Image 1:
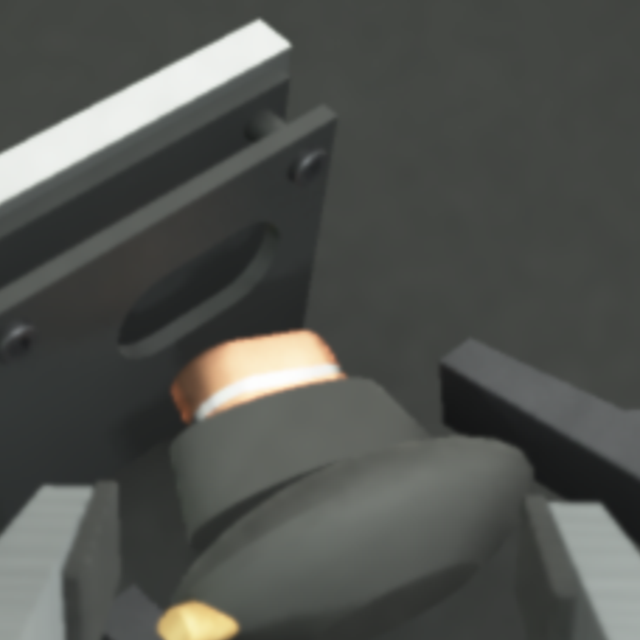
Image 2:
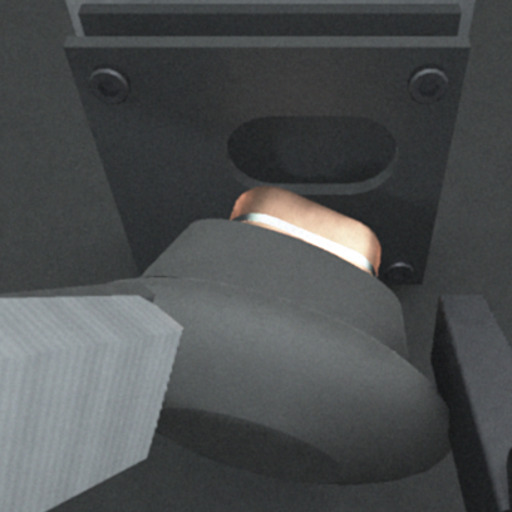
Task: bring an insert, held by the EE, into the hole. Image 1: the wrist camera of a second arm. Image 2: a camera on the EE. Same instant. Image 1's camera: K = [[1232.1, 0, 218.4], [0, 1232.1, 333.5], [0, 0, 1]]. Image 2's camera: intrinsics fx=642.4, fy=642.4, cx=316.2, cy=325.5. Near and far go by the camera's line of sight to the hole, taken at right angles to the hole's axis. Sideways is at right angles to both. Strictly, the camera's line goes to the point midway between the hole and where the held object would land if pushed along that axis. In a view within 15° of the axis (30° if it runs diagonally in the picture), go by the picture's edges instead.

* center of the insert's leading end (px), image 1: (246, 363)
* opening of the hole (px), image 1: (201, 290)
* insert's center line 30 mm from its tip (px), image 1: (355, 545)
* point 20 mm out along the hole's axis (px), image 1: (297, 382)
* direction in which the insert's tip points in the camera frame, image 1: [-0.46, -0.78, 0.43]
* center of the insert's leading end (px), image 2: (310, 227)
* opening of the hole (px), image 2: (311, 157)
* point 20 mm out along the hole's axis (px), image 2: (310, 243)
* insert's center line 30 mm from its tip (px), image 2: (265, 386)
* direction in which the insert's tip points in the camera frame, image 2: [0.21, -0.84, 0.50]
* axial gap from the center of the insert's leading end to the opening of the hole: 10.6 mm
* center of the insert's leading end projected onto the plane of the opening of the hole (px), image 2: (310, 184)
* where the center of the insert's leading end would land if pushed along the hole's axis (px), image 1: (198, 316)
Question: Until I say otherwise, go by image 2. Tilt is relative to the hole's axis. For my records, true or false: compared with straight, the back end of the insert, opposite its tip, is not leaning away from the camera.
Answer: False
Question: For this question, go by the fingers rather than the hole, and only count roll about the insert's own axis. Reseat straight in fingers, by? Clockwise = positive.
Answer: -22.0°
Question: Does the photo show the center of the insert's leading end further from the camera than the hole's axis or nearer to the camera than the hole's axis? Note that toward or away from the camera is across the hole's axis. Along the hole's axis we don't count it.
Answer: further
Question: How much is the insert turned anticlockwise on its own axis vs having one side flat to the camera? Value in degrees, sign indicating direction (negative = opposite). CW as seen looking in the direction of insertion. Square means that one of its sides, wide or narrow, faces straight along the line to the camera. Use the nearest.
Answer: -11.4
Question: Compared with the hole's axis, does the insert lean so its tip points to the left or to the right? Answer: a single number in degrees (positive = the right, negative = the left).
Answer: 12.1
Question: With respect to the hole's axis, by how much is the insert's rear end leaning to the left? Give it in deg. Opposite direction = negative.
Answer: 12.1
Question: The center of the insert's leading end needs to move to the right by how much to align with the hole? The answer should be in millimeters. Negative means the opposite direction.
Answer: 0.1
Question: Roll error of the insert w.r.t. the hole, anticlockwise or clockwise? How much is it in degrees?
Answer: clockwise, 22.6°
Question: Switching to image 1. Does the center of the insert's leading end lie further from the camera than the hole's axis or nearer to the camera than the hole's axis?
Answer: further
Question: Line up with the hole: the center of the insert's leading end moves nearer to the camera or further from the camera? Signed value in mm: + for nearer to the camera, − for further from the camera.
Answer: 5.1
